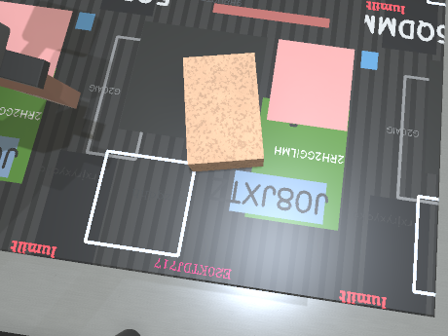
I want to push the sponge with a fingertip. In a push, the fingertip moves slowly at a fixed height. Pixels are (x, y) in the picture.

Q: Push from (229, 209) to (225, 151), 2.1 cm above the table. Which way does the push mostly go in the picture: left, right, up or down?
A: up

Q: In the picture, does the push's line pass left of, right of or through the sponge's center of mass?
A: Through it

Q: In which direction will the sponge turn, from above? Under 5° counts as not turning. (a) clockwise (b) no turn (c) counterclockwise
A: b
